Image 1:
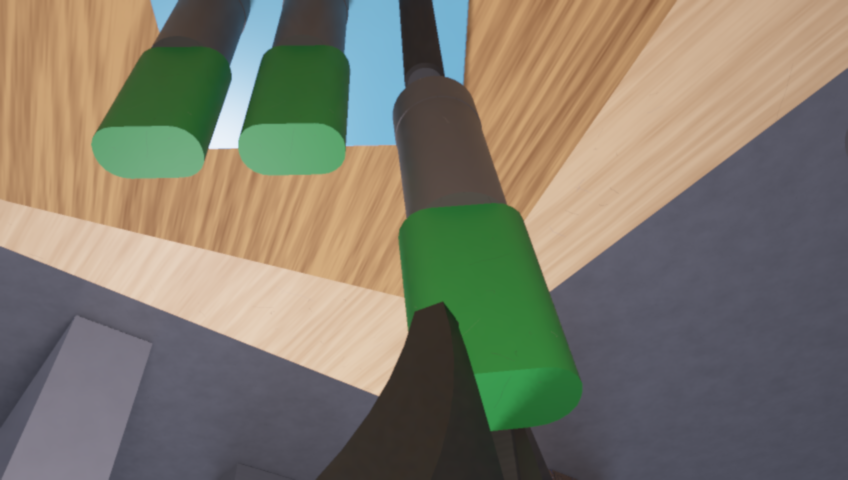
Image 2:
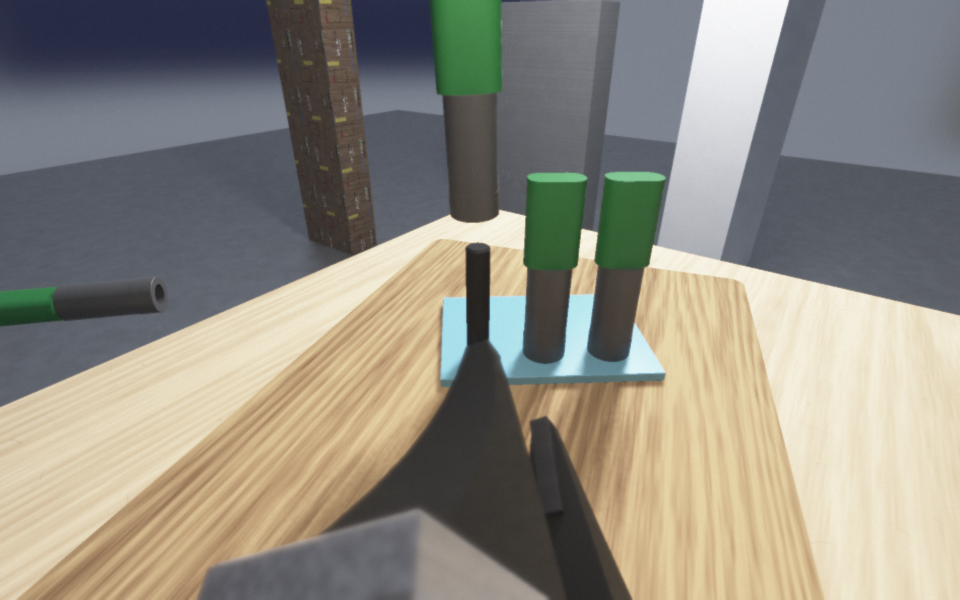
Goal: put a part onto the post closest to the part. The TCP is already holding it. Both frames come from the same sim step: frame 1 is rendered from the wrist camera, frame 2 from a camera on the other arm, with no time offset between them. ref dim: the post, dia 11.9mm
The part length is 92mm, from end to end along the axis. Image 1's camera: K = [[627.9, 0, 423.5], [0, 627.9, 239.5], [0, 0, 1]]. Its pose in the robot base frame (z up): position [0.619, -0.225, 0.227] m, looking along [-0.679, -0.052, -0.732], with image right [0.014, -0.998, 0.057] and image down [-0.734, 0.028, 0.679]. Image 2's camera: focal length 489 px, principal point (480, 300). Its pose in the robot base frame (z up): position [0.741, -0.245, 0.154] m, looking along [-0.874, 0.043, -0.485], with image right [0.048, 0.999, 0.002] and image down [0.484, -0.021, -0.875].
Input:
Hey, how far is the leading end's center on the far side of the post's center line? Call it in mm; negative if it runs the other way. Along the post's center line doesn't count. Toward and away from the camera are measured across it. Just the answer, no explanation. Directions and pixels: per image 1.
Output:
1
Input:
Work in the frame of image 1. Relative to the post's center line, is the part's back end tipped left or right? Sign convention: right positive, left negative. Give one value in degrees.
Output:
3
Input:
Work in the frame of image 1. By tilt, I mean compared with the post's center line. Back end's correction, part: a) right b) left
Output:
b
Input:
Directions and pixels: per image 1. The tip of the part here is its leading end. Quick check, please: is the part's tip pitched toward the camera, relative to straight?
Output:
No
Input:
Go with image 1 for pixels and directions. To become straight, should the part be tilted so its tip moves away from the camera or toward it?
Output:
It should be tilted so its tip moves toward the camera.
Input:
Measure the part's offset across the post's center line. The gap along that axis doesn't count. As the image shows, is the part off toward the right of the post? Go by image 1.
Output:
Yes
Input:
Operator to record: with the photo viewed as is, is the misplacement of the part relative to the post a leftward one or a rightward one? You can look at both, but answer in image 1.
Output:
Rightward
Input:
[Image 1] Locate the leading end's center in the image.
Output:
(433, 114)
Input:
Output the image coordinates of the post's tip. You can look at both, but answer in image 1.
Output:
(425, 83)
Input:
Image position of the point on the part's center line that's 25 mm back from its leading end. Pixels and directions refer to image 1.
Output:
(445, 165)
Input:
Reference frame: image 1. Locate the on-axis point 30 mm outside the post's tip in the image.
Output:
(432, 143)
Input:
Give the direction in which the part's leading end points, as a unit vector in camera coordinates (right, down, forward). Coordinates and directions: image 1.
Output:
[-0.10, -0.64, 0.76]
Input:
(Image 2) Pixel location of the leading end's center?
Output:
(474, 213)
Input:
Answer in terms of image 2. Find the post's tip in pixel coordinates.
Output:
(478, 246)
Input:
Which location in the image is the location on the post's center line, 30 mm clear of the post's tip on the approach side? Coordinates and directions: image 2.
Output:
(478, 182)
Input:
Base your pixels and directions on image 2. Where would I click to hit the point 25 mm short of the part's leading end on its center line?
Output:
(472, 157)
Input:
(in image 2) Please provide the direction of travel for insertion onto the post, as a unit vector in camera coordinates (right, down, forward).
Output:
[0.00, 0.87, 0.48]
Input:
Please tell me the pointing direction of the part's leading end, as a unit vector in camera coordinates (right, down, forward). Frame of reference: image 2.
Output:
[0.04, 0.85, 0.53]
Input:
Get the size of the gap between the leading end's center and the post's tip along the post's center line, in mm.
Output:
16
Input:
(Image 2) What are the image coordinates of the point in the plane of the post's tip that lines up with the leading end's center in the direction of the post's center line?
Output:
(474, 246)
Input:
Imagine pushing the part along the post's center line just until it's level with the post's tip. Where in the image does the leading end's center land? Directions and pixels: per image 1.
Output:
(430, 84)
